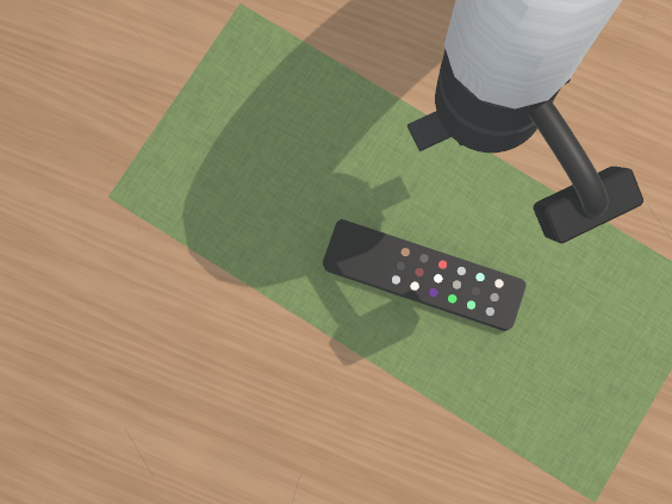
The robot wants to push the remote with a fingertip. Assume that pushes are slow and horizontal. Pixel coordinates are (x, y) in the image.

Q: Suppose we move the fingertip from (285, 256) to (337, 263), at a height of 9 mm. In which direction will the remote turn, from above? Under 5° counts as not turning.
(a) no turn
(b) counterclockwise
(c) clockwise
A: a
